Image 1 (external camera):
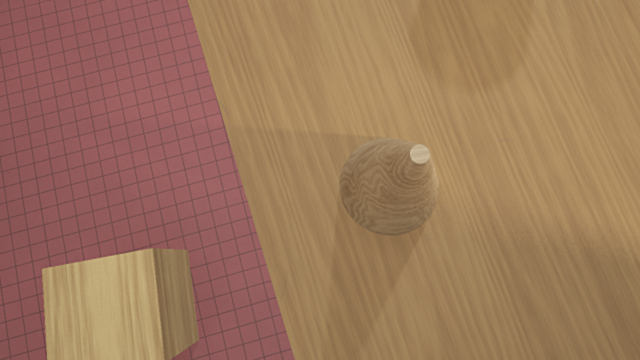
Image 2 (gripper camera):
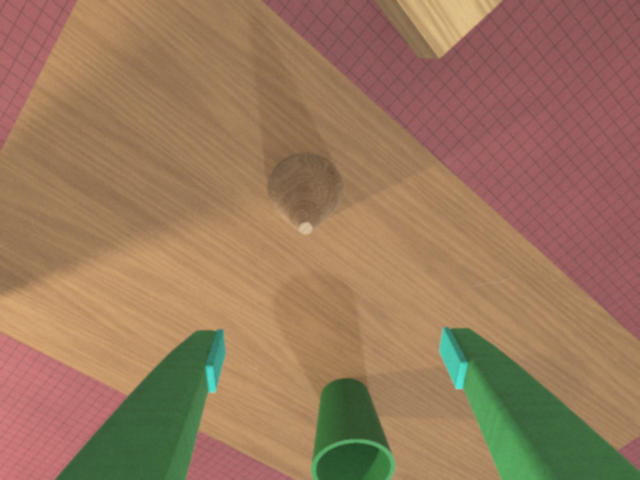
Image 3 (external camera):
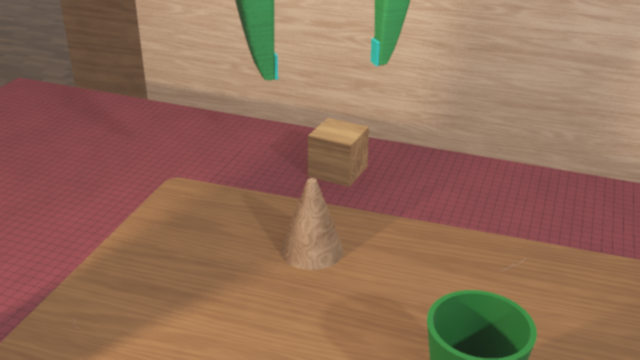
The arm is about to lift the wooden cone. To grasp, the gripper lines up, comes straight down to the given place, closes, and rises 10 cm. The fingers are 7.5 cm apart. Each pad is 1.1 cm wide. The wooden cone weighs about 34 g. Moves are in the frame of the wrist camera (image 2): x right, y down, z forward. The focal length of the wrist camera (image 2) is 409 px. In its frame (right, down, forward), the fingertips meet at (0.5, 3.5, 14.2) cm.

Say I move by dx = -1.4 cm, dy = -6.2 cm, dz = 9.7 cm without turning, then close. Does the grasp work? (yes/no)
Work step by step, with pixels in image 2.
Open fingertips: (239, 192) and (367, 193)
Their height above the table: 4.5 cm
Way in: clear.
The fingers overlap it by 1.0 cm from their tips.
They meet a corner or a slope.
That's too steep for friction to hold.
Answer: no
